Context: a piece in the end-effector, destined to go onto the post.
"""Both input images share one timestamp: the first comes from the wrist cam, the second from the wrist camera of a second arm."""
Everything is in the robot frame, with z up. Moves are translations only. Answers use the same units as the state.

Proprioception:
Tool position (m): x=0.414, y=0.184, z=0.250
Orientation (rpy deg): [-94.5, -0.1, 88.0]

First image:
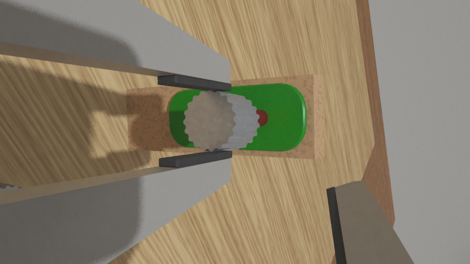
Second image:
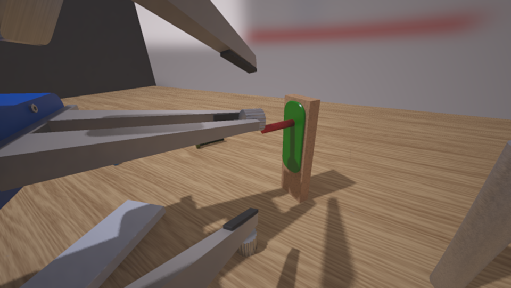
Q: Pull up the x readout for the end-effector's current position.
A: 0.414

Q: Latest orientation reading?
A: [-94.5, -0.1, 88.0]
